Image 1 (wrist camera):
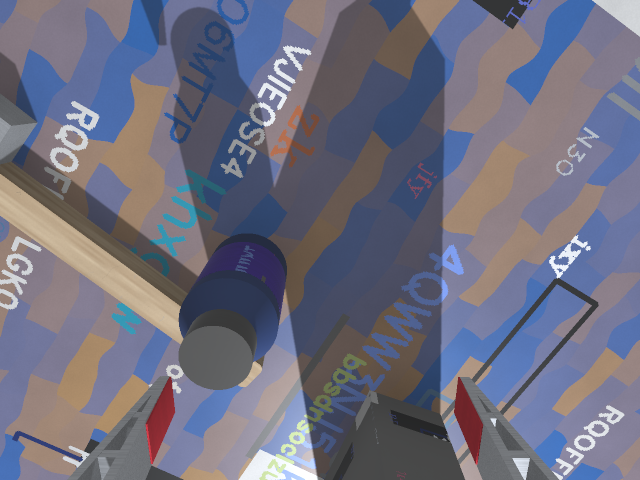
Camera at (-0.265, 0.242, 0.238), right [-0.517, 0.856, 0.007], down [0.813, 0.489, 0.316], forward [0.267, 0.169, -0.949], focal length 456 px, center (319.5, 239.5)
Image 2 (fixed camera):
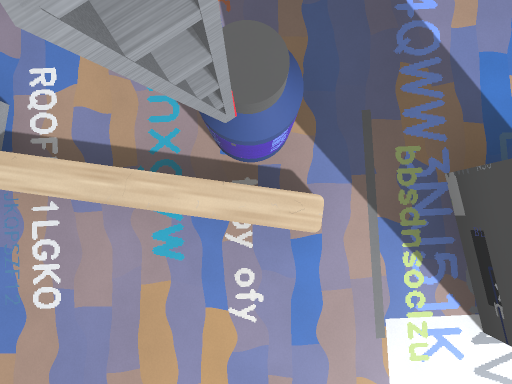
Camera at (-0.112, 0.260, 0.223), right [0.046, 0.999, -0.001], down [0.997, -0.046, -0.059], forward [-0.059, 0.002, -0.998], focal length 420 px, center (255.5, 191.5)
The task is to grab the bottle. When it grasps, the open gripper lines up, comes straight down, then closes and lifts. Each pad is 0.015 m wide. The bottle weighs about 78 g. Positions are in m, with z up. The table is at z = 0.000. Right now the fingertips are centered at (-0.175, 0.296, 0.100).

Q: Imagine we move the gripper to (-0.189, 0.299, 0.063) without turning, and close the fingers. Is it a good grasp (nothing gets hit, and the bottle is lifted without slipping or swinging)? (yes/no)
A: no

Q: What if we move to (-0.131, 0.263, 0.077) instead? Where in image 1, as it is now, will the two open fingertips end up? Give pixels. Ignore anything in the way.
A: (74, 401) and (316, 401)

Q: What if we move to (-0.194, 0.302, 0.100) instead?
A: (211, 362) and (500, 363)
